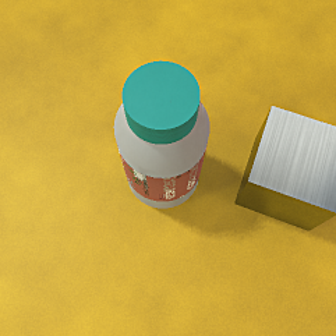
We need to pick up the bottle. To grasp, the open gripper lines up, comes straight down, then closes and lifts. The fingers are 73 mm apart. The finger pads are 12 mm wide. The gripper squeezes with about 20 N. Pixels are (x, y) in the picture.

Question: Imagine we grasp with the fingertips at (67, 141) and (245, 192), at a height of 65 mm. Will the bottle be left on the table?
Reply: Yes
